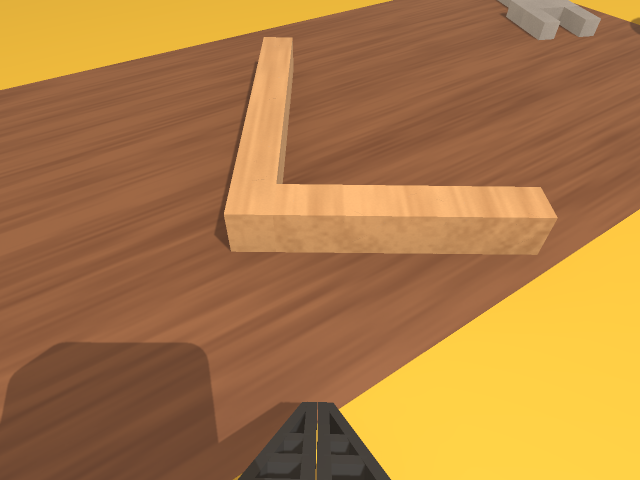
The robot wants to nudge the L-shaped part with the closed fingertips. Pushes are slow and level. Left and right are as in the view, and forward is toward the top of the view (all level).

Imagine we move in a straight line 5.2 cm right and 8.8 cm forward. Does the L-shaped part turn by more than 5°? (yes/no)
yes

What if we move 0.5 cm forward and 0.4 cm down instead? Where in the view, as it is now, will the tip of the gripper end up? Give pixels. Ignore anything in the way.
(317, 402)

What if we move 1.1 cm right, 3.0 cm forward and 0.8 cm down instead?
(350, 330)
